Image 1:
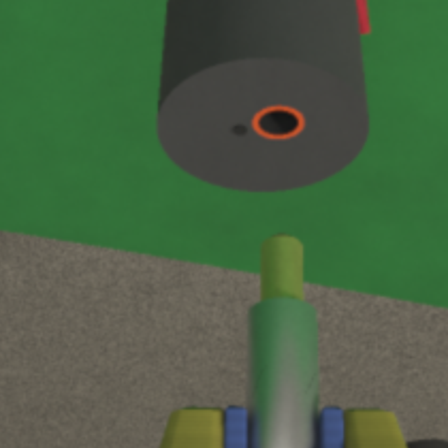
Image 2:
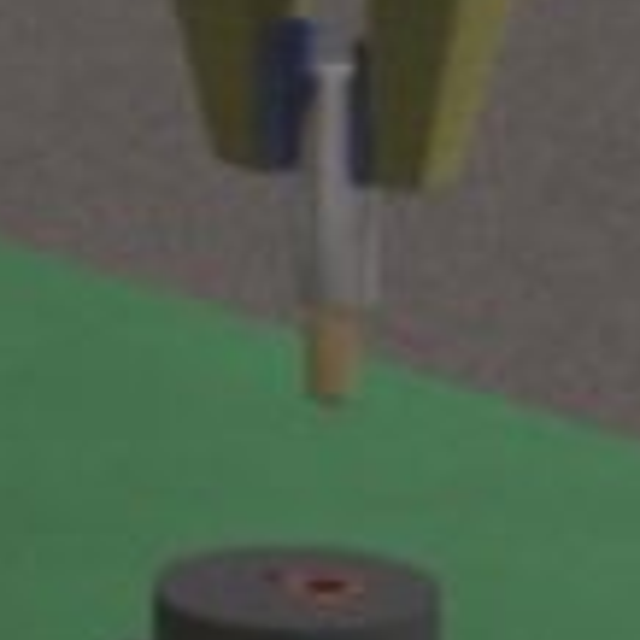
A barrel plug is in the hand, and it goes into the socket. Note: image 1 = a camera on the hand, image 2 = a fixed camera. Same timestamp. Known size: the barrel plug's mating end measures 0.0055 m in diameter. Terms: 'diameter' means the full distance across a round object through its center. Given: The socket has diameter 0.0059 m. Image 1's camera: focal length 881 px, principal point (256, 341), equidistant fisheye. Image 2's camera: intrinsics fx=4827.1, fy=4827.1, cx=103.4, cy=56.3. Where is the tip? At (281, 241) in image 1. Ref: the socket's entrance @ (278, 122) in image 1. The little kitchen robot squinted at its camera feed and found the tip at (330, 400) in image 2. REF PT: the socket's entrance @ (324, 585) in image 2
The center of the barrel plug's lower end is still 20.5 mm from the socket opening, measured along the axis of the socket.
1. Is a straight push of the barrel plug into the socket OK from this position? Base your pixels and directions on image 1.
Yes. It's lined up and straight, so guide it straight in.
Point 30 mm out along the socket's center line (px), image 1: (282, 306)
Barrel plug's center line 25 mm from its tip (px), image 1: (282, 418)
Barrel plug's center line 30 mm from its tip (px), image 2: (338, 124)
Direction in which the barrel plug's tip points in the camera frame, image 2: [-0.02, 0.99, 0.16]
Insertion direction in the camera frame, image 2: [-0.02, 0.98, 0.19]
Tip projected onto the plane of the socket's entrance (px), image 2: (325, 585)
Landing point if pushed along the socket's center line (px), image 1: (278, 122)
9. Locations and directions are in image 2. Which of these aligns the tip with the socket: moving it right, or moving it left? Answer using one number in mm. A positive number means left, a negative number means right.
0.1
